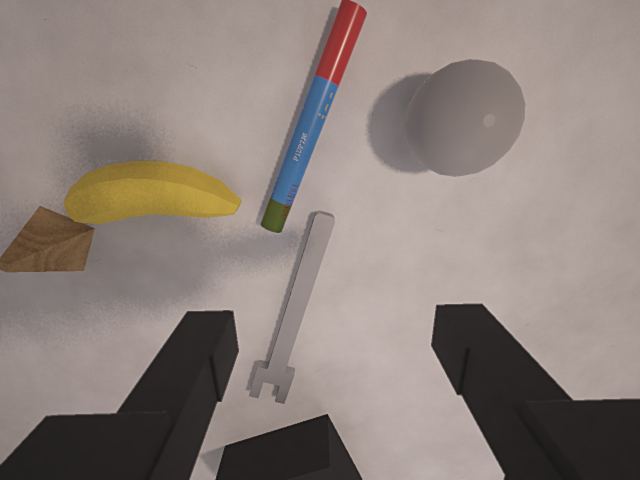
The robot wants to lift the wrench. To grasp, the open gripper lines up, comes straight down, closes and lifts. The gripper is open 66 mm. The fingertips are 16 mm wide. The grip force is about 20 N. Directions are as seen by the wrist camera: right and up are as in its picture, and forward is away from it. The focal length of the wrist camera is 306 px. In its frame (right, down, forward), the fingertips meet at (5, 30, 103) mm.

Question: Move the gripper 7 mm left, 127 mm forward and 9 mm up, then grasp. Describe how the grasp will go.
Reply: It's held firmly, and lifts cleanly.

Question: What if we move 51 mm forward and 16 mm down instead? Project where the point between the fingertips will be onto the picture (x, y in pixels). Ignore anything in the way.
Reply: (329, 329)

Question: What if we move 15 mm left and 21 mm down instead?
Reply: (289, 391)
